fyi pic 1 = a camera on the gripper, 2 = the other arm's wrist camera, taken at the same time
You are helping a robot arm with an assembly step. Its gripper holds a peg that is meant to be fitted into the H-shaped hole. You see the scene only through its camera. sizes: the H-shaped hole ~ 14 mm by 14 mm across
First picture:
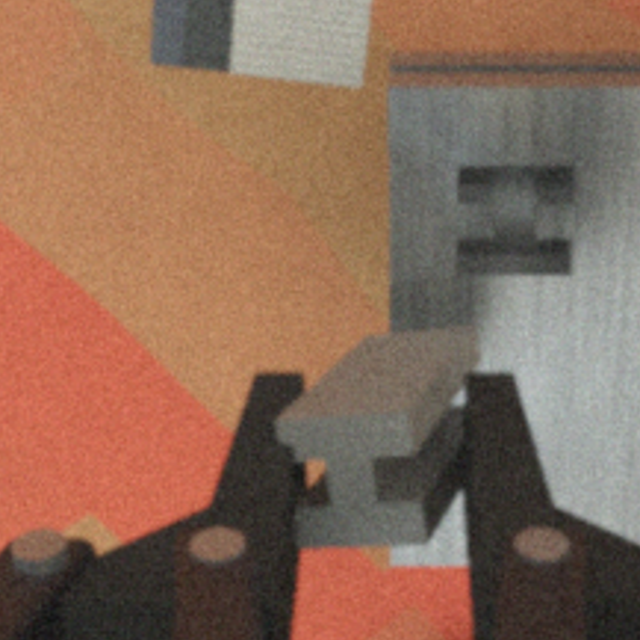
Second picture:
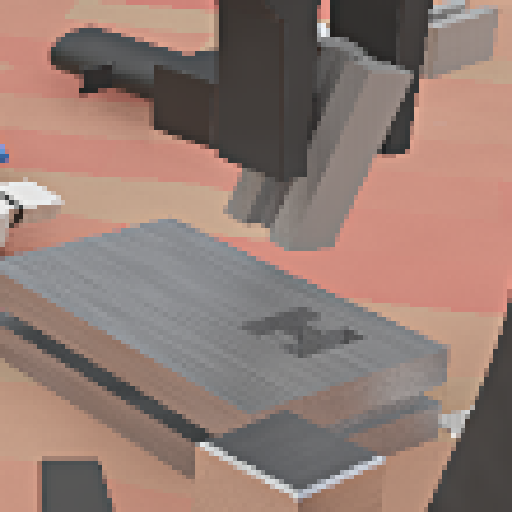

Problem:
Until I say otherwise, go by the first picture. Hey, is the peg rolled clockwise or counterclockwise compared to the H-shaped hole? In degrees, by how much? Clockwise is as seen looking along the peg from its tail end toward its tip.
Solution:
counterclockwise, 10.5 degrees
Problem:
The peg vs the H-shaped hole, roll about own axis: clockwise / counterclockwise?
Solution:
counterclockwise
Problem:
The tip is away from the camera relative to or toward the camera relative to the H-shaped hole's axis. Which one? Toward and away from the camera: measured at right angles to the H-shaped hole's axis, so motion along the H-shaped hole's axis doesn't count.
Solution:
away
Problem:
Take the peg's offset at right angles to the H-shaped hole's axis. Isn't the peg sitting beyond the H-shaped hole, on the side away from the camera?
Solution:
Yes
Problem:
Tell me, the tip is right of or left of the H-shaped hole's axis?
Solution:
left
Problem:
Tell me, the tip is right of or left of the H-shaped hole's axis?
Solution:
left
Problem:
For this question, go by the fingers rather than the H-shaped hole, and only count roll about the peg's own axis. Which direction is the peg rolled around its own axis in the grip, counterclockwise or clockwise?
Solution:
counterclockwise
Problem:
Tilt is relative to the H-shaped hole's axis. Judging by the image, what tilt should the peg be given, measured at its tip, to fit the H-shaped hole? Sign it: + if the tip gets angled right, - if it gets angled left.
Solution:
-14.1°
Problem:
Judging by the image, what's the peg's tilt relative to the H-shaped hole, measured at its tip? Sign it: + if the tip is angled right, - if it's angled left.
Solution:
14.1°
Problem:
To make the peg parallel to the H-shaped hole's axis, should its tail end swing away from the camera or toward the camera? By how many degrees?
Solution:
away, 11.9 degrees
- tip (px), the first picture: [429, 386]
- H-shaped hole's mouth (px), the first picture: [515, 221]
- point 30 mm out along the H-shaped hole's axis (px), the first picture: [537, 333]
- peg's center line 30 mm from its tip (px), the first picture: [354, 478]
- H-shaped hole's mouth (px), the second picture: [301, 331]
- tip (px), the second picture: [278, 230]
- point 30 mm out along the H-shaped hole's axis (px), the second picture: [321, 146]
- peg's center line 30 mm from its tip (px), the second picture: [355, 60]
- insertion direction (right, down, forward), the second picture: [-0.02, 0.90, 0.43]
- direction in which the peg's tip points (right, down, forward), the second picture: [-0.33, 0.86, 0.39]
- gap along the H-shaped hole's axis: 0.88 cm
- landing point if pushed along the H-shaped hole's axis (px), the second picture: [273, 280]
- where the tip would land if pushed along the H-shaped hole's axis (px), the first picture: [428, 352]
